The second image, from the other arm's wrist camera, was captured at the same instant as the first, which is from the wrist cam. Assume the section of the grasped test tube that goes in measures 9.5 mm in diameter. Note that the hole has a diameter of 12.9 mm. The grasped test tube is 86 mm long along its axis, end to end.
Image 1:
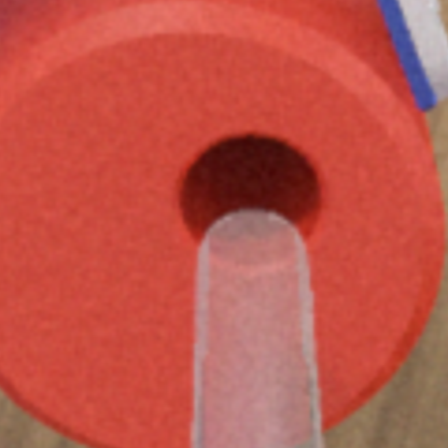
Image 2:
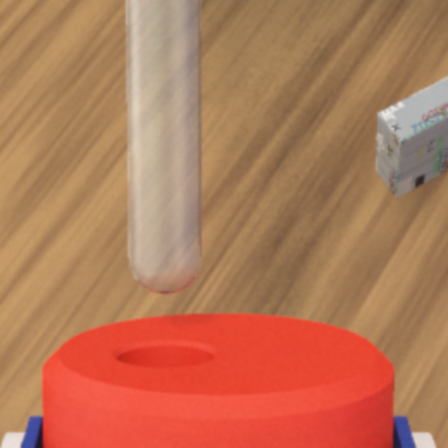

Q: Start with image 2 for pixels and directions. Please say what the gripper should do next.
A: It's lined up and straight, so push it straight in.
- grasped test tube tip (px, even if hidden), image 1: (252, 242)
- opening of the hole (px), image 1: (251, 204)
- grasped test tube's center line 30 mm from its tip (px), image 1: (256, 411)
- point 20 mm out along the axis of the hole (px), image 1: (253, 303)
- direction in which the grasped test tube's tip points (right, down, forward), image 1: [-0.02, -0.38, 0.92]
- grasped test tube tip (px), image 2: (165, 292)
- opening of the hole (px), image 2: (165, 353)
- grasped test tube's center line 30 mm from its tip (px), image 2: (163, 62)
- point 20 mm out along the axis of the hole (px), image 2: (164, 203)
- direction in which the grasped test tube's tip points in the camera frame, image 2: [0.00, 0.99, 0.13]
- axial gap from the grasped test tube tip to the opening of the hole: 8 mm
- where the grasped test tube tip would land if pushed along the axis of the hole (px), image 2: (165, 353)
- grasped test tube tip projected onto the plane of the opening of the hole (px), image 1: (251, 204)
